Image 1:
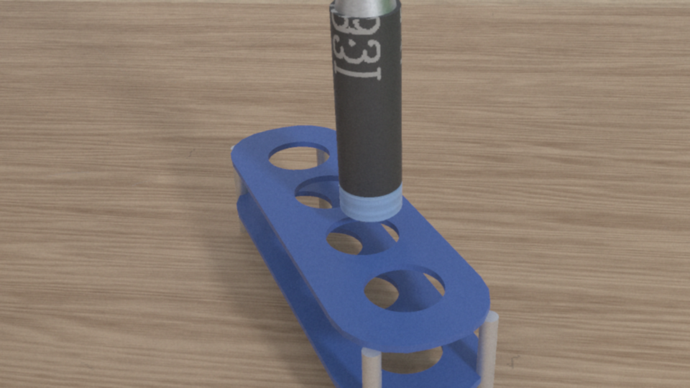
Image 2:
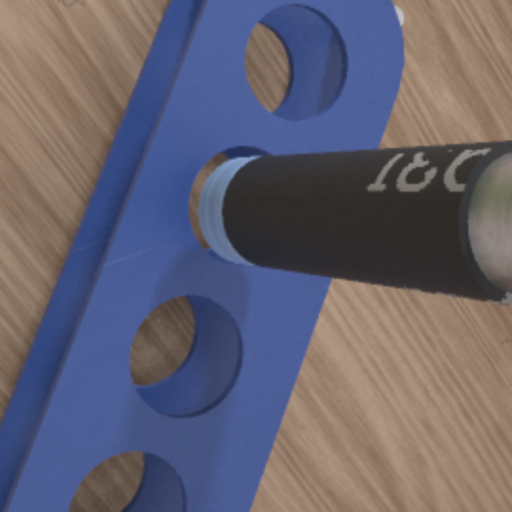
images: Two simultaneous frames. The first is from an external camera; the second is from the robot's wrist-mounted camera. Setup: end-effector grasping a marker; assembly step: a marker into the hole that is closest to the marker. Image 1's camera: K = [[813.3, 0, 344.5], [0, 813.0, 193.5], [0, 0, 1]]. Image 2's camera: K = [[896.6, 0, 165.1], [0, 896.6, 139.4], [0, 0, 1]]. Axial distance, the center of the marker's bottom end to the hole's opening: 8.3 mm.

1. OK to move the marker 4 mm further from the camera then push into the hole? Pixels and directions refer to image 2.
No. Tilt the marker's rear end 3 degrees toward the bottom of the picture and 3 degrees nearer to the camera, pivoting on its leading end. Then make that move, and slide it straight in.
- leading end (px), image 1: (371, 206)
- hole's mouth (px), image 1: (362, 234)
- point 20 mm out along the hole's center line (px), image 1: (360, 177)
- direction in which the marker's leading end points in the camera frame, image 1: [0.04, 0.83, 0.56]
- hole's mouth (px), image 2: (244, 206)
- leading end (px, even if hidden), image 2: (243, 210)
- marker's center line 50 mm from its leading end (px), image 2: (436, 218)
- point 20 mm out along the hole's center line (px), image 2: (296, 214)
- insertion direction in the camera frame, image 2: [-0.36, 0.00, 0.93]
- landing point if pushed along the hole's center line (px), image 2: (223, 207)
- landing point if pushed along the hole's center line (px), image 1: (371, 229)

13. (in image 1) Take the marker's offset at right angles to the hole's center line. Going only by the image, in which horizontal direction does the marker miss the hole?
Rightward

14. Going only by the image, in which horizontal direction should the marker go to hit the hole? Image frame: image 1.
Leftward
